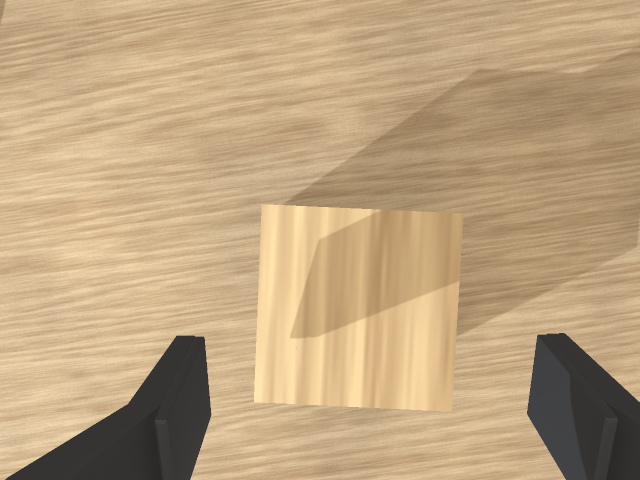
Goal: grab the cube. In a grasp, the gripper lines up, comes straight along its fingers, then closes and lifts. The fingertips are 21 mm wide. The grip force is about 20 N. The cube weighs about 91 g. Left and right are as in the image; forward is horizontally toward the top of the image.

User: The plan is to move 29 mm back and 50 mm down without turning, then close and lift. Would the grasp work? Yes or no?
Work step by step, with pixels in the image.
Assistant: Open fingertips: (244, 415) and (469, 414)
Their height above the table: 23 mm
Way in: clear.
Between the pads: nothing. They close 3 mm to the side of it.
Answer: No

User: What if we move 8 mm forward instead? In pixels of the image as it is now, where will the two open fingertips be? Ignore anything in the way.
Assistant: (208, 343) and (531, 341)

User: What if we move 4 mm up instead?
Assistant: (204, 381) and (537, 379)

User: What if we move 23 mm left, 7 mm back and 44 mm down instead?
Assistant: (168, 354) and (402, 353)

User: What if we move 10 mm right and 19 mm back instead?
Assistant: (251, 456) and (571, 454)

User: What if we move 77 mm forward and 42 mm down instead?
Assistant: (236, 83) and (481, 81)
